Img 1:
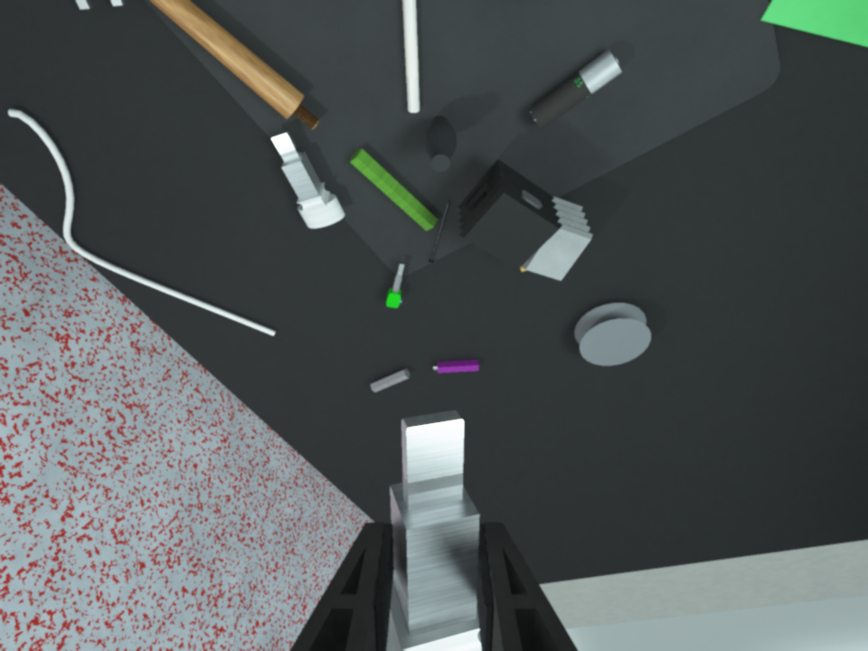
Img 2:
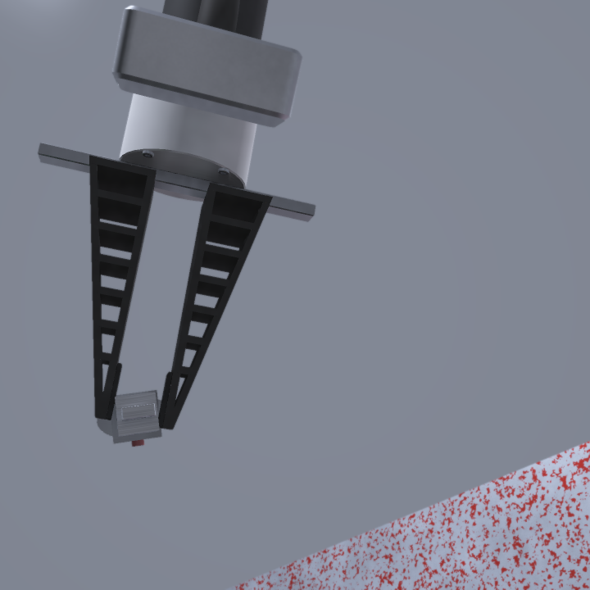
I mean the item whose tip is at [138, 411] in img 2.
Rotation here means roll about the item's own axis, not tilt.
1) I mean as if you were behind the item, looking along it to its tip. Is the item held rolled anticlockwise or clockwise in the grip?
clockwise
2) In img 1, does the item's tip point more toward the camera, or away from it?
toward
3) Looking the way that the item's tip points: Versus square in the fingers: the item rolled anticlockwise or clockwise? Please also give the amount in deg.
clockwise, 17.1°
